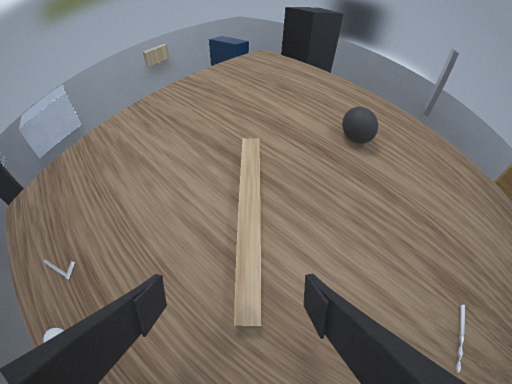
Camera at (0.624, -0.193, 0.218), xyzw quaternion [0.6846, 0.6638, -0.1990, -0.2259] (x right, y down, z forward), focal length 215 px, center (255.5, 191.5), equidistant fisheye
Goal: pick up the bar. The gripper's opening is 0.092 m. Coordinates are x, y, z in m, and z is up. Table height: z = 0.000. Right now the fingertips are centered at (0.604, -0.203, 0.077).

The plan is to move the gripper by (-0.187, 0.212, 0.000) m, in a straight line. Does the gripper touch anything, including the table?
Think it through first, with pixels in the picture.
Path of the gripper's tip: (233, 294) to (394, 124)
Height above the table: 0.077 m to 0.077 m
Nothing is in the way.
Answer: No.
